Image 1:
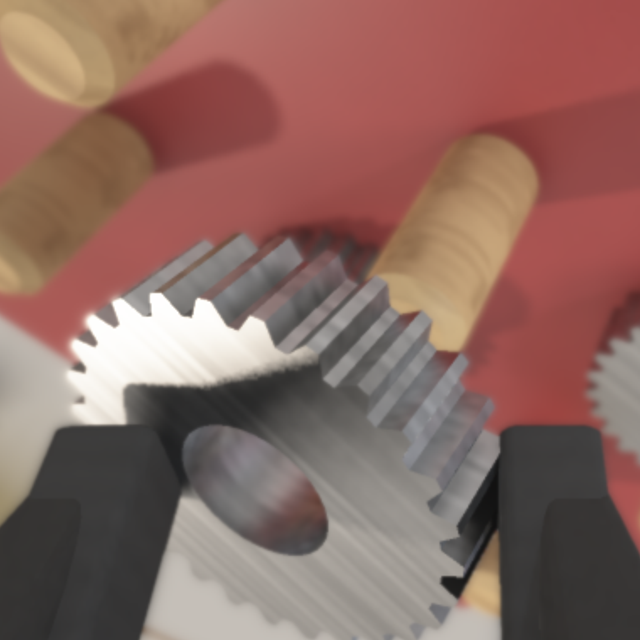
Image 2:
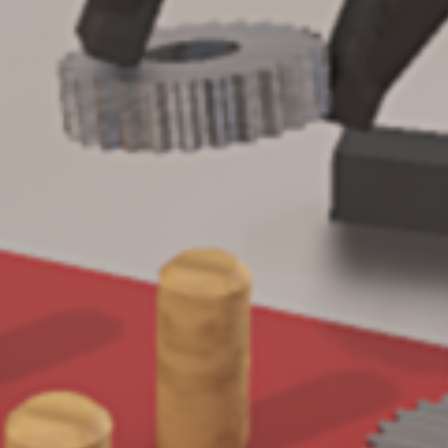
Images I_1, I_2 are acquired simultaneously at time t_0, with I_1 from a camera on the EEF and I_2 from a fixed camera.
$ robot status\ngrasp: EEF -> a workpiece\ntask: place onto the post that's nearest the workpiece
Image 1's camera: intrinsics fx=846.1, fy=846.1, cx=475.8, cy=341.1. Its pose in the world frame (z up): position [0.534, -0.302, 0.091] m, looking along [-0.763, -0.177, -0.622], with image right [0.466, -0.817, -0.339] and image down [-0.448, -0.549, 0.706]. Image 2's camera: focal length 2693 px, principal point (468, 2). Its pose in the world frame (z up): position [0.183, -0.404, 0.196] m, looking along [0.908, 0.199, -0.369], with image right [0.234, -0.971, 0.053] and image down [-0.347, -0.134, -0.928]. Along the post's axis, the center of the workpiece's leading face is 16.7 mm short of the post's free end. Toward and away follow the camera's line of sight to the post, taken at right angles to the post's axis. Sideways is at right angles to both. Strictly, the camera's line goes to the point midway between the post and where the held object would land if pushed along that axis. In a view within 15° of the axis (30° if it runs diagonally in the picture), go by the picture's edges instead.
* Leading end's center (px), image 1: (317, 420)
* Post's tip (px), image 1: (404, 330)
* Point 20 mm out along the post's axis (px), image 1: (309, 498)
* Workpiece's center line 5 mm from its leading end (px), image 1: (281, 461)
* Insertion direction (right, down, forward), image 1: [0.34, -0.71, 0.62]
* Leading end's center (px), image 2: (197, 117)
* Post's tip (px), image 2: (205, 262)
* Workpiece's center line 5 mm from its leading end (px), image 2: (194, 78)
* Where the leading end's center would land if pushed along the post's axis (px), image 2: (195, 238)
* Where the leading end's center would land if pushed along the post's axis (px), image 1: (401, 281)

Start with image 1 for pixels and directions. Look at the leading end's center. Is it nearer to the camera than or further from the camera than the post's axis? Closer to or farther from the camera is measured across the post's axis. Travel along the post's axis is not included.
Nearer

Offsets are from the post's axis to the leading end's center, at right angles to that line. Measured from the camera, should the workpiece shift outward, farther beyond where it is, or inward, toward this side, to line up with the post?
Outward

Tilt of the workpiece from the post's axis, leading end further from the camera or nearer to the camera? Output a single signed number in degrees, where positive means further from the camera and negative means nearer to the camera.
9

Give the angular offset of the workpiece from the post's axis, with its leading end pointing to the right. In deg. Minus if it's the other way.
8

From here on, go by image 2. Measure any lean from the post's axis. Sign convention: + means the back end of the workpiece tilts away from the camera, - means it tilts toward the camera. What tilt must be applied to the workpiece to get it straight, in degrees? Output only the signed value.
-10

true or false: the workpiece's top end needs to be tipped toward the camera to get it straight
true
